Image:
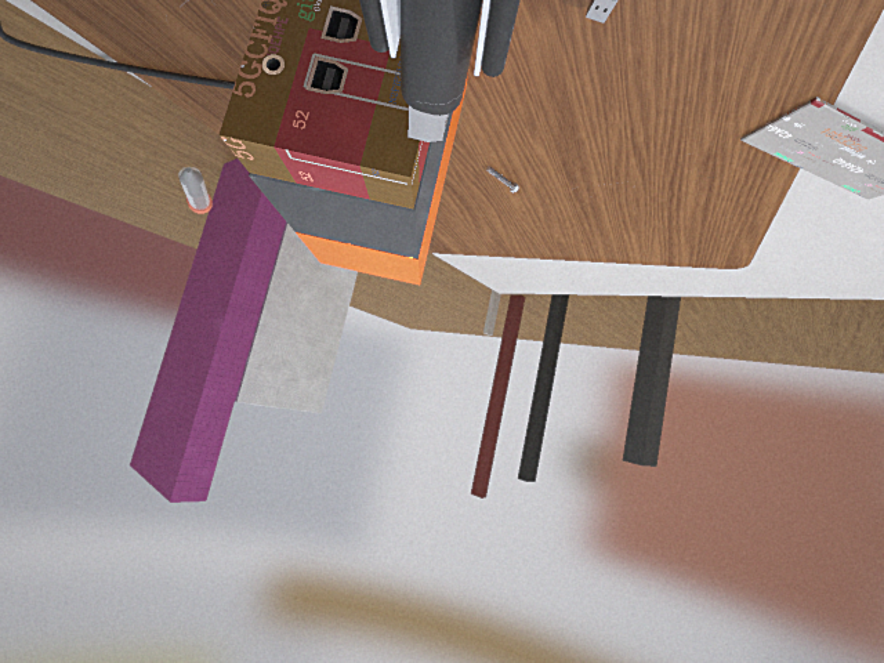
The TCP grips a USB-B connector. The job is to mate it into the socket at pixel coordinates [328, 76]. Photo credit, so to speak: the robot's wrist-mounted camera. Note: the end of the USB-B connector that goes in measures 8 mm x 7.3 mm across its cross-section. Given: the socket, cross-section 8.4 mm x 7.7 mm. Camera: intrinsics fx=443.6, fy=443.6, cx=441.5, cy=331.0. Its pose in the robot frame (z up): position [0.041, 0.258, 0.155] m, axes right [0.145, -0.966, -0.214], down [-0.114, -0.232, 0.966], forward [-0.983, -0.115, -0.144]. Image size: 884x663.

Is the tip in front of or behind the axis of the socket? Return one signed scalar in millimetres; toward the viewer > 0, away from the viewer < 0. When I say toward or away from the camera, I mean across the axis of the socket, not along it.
32.2

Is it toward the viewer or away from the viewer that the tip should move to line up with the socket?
Away

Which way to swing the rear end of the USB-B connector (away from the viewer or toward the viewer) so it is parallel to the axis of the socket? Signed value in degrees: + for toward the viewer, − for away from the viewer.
-2

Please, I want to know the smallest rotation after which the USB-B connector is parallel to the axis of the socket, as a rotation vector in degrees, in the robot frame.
[0, 0, 4]

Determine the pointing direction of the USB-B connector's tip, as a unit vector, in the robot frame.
[-1.00, -0.05, 0.00]

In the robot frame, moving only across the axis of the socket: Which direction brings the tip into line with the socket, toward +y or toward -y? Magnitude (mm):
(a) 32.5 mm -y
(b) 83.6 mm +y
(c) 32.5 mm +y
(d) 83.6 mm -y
c

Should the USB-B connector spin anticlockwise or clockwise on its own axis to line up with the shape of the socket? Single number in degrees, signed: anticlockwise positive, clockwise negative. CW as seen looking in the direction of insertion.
0

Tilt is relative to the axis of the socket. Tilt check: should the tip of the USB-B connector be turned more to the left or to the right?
right

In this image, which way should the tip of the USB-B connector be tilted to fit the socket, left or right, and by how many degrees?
Right, 3 degrees

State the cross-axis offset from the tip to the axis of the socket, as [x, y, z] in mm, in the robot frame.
[-3.8, 32.5, -20.9]

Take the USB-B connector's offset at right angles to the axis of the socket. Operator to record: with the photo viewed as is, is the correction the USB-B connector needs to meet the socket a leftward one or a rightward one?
Leftward

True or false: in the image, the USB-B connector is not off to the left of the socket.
True
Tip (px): (428, 125)
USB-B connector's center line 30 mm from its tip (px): (441, 9)
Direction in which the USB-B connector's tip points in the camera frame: [-0.09, 0.12, 0.99]
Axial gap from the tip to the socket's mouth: 21.2 mm
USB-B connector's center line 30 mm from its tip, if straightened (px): (429, 6)
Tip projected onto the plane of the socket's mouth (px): (428, 173)
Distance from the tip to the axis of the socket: 38.8 mm
